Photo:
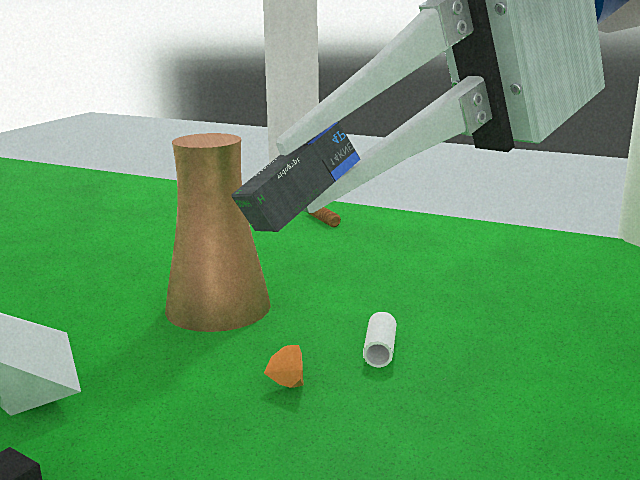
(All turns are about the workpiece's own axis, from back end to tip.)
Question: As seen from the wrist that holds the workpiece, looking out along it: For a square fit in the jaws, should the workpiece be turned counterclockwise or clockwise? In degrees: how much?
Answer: 13 degrees counterclockwise
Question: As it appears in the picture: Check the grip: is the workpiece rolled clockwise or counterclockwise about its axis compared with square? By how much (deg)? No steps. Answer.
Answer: 13 degrees counterclockwise
